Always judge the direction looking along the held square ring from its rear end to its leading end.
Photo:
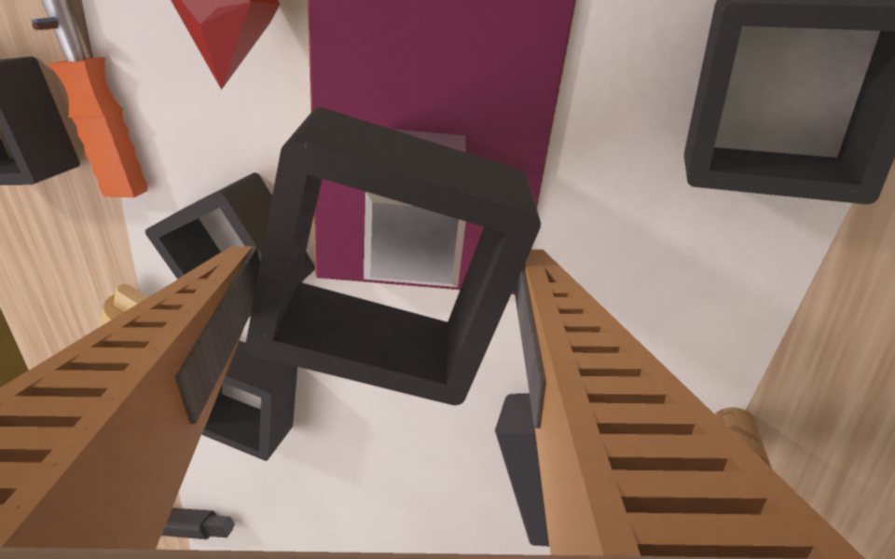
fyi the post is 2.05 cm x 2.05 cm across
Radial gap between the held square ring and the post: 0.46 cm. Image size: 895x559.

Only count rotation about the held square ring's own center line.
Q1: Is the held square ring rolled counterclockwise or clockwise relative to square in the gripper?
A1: Clockwise
